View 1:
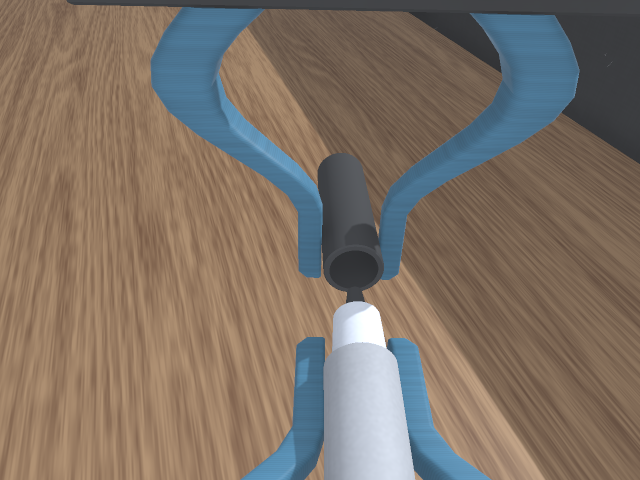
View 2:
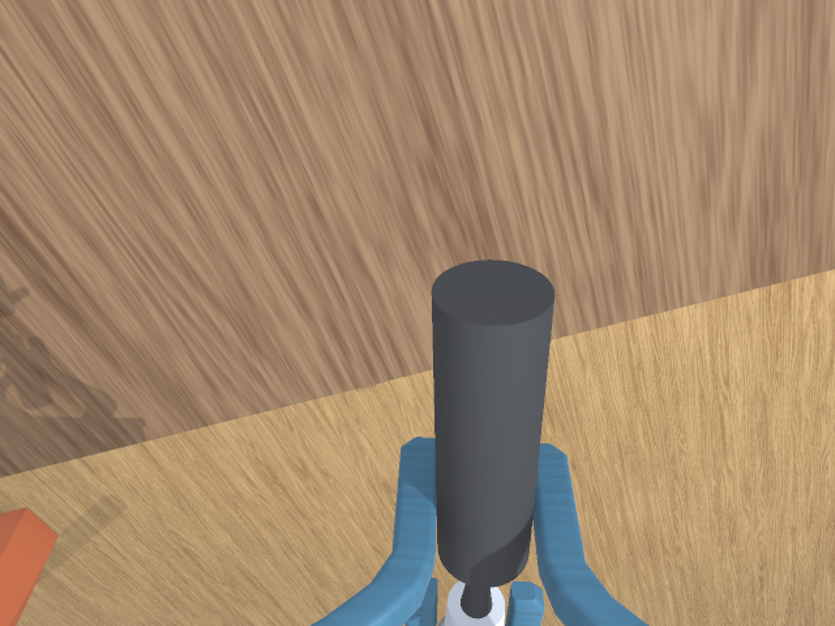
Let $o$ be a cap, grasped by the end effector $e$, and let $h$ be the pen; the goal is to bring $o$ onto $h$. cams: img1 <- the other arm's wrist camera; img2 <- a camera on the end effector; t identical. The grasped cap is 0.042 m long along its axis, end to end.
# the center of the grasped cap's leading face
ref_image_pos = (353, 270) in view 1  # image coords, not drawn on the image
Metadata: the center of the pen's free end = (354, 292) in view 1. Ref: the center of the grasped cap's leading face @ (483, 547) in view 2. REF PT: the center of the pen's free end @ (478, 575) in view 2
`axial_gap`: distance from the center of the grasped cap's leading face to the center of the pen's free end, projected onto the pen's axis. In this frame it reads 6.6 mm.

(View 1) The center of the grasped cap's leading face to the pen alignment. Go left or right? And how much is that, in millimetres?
0.2 mm left
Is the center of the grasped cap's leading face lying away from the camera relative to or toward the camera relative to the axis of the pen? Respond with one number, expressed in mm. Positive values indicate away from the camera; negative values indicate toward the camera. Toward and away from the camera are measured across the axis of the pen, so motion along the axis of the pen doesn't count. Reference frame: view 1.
0.0
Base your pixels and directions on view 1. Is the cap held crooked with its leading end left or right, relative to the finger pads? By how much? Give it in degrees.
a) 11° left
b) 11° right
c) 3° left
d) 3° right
d
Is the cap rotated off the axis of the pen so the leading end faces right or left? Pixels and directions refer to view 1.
right
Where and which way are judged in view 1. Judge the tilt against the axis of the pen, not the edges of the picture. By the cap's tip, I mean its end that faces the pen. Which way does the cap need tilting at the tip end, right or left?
Left
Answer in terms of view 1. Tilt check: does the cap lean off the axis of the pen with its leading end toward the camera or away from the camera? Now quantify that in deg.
1° toward
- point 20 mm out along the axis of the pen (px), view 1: (349, 231)
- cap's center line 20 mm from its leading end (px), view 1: (346, 216)
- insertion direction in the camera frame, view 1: [-0.01, 0.59, -0.81]
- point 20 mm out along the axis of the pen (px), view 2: (487, 482)
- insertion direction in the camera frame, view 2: [0.00, 0.82, 0.58]
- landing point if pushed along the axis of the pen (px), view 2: (480, 575)
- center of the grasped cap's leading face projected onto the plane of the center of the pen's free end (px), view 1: (355, 292)
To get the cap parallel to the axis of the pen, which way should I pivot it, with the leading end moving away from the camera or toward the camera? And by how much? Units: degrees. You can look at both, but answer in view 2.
1° away
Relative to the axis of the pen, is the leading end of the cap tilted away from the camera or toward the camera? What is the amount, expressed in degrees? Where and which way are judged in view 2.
1° toward
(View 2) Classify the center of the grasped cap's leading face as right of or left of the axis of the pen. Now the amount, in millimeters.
0.2 mm right
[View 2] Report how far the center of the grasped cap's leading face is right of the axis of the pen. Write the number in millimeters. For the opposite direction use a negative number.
0.2
